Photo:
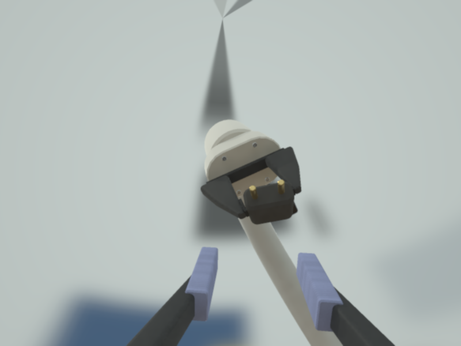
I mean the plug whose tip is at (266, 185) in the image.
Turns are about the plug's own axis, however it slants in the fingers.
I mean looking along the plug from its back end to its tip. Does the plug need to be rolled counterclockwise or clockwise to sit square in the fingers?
Clockwise
